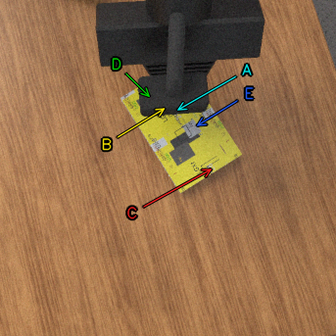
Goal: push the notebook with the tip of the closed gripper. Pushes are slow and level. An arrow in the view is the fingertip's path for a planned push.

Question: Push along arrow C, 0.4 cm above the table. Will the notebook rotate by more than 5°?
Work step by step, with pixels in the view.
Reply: The push goes from (143, 206) to (210, 169).
In the view, it goes mostly right.
The center of mass is at (180, 126).
The push's line passes below the center of mass.
Pushing right, below the center of mass, turns it counterclockwise.
Answer: Yes
